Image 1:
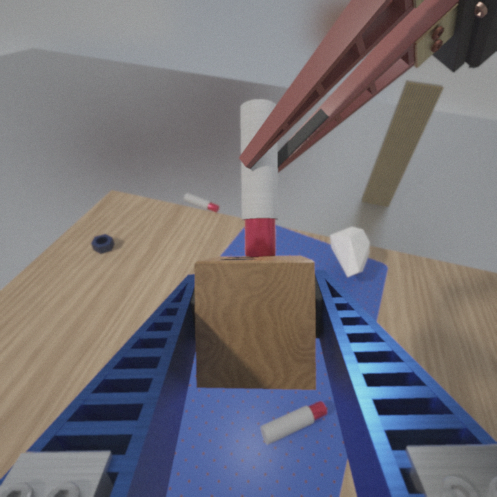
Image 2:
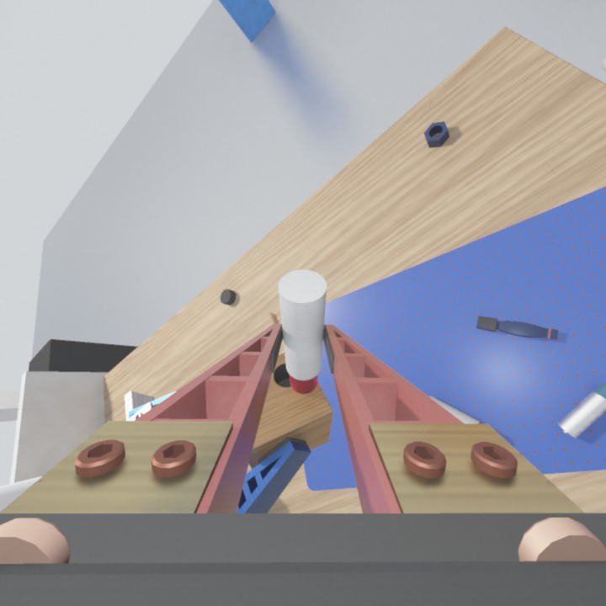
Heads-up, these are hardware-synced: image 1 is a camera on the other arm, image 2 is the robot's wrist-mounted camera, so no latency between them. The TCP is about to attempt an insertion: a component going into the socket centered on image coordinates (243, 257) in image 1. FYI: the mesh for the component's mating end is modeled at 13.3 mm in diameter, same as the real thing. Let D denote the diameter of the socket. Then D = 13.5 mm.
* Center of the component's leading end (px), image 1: (260, 256)
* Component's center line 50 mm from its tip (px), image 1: (259, 140)
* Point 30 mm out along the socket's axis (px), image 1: (242, 185)
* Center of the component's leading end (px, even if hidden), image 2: (304, 381)
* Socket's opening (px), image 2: (287, 374)
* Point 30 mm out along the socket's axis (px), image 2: (283, 338)
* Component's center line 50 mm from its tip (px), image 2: (302, 313)
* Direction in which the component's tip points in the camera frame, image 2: [-0.01, 0.70, 0.72]
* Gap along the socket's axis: 0.2 mm
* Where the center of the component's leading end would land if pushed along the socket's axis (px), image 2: (304, 381)
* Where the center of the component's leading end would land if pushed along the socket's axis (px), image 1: (260, 256)
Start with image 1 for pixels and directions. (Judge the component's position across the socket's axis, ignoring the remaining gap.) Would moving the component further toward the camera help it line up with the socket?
Yes
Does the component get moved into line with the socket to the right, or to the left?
left
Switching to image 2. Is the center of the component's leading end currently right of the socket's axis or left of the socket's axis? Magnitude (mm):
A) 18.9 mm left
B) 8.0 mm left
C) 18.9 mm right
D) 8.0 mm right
D
